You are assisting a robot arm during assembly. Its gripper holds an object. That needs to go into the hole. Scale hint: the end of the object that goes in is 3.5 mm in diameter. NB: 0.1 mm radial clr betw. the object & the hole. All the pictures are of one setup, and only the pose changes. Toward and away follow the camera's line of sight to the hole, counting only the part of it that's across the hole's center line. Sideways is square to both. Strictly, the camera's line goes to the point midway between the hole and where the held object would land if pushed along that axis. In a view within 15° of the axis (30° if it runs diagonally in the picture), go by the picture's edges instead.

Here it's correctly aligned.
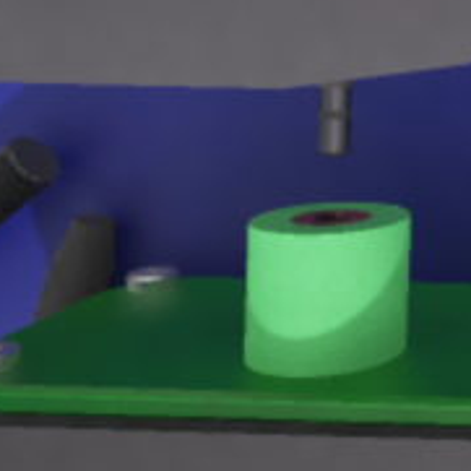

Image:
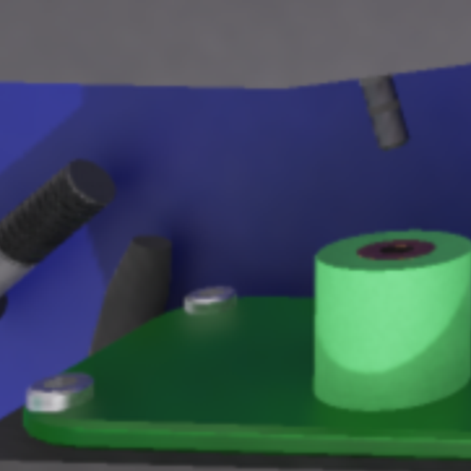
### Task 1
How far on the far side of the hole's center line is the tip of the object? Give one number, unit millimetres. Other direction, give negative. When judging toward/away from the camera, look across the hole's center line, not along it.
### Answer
-0.9
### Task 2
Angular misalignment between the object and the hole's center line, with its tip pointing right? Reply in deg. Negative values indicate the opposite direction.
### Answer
+16
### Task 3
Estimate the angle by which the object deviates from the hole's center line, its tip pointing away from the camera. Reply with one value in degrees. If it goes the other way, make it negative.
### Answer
-7

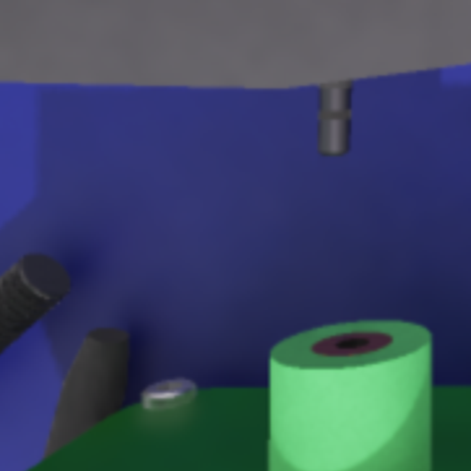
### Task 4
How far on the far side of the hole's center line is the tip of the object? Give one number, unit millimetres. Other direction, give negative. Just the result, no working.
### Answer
+0.8
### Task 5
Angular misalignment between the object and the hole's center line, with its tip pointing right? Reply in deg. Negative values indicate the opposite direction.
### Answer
-2

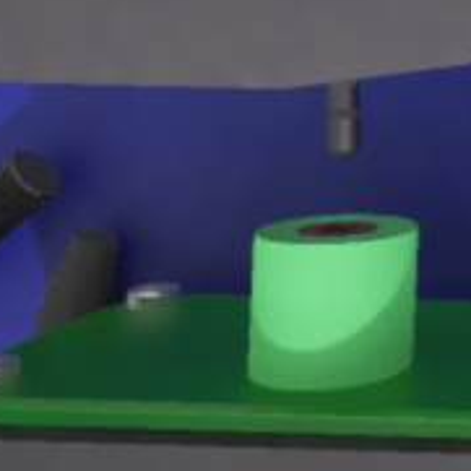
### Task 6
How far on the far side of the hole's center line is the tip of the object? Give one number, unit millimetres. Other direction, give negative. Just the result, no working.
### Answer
+0.9
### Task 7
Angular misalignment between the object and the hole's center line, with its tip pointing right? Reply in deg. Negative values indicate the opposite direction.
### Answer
+4
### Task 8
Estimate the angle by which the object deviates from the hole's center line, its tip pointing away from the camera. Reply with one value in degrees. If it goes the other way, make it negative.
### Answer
-1
